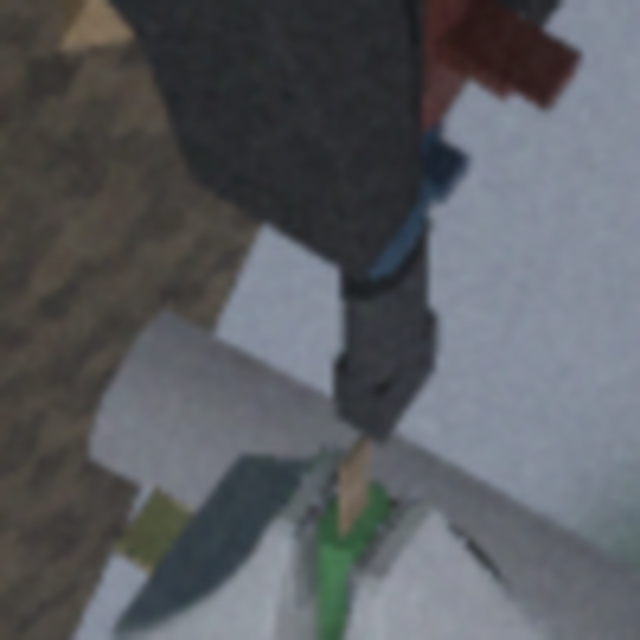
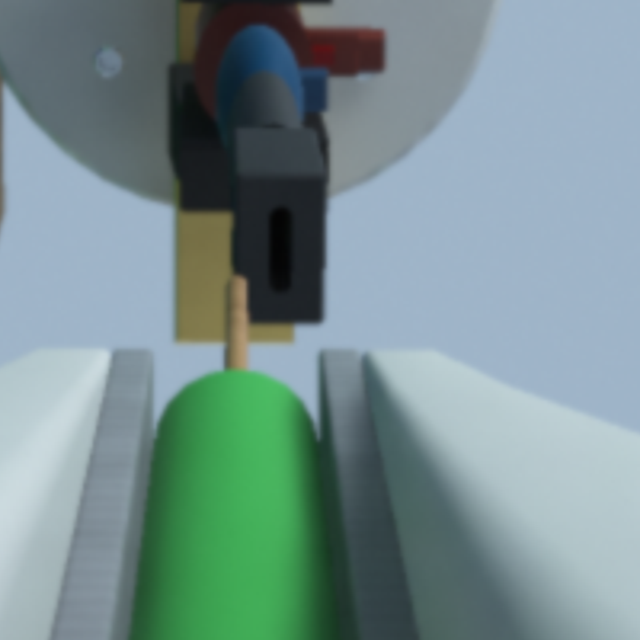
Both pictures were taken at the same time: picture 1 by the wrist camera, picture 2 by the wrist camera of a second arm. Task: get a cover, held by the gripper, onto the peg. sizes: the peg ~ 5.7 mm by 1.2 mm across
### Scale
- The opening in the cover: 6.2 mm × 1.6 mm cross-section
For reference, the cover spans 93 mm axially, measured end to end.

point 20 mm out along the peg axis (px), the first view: [358, 384]
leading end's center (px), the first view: [385, 391]
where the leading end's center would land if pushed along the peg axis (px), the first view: [380, 456]
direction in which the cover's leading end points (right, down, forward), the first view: [0.02, 0.27, 0.96]
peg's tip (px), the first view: [355, 448]
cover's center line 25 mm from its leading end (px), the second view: [268, 165]
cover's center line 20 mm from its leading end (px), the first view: [385, 318]
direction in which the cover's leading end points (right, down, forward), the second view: [0.03, 0.20, -0.98]
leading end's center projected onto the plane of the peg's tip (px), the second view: [288, 338]
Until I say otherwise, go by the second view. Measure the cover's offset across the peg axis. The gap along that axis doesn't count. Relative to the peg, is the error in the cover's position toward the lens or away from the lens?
Away from the lens
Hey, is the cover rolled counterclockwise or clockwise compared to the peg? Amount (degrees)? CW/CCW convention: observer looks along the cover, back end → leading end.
0 degrees
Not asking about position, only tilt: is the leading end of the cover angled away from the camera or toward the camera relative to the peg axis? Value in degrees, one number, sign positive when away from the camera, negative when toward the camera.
2
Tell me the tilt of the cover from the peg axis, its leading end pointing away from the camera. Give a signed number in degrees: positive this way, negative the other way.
2
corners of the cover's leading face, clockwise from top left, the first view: [389, 337], [437, 367], [382, 446], [333, 416]
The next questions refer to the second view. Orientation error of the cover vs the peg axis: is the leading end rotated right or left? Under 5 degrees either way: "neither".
neither
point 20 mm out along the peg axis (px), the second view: [236, 239]
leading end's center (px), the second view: [280, 250]
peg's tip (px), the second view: [236, 324]
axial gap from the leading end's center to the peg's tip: 20.4 mm
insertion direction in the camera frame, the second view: [0.01, 0.17, -0.99]
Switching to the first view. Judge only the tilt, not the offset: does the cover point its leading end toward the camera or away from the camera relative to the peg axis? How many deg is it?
1 degree away
